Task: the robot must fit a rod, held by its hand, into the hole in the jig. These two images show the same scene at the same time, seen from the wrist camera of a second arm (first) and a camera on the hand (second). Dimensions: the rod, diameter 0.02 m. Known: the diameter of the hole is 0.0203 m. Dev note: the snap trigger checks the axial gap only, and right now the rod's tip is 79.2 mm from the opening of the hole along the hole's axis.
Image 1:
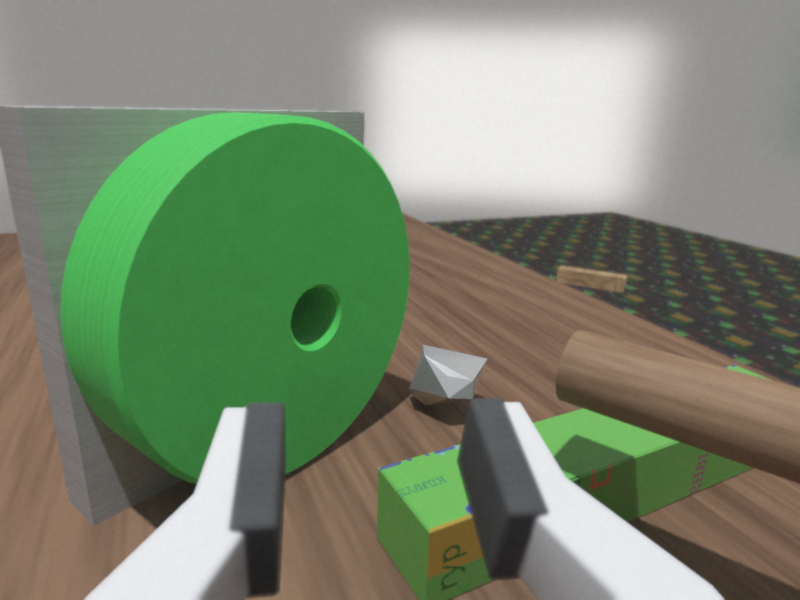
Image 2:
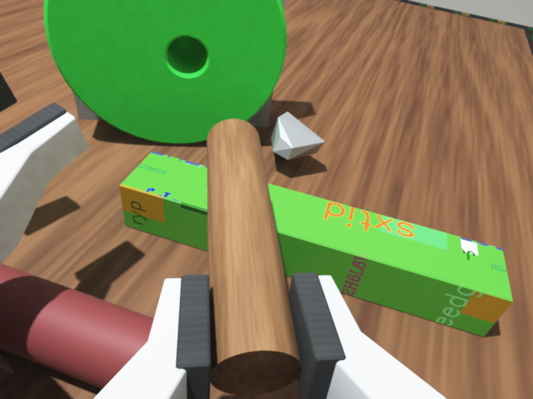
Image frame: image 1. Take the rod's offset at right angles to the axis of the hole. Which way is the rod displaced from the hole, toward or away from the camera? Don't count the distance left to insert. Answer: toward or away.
away

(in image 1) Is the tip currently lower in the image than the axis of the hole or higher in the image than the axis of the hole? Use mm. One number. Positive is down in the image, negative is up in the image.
-10.1

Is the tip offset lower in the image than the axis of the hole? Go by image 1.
no

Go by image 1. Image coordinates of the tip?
[571, 365]

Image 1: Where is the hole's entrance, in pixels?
[317, 317]

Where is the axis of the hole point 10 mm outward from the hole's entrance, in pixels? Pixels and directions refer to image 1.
[339, 325]

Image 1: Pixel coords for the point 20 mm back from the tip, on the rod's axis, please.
[648, 388]

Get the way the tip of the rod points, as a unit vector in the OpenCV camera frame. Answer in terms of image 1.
[-0.78, -0.23, 0.59]

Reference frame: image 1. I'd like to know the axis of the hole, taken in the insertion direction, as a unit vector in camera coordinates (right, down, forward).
[-0.78, -0.23, 0.59]

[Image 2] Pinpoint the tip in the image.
[233, 142]

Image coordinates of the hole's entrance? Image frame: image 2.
[187, 57]

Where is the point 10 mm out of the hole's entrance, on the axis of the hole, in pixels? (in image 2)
[186, 65]

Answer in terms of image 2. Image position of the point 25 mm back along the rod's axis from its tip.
[237, 184]

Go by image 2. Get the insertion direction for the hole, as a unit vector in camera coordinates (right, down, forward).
[-0.11, -0.66, 0.74]

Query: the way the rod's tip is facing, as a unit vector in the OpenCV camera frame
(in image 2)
[-0.11, -0.66, 0.74]

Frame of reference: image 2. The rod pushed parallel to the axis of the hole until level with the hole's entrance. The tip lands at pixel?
[225, 56]

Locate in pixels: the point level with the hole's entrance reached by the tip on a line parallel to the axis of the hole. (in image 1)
[357, 299]
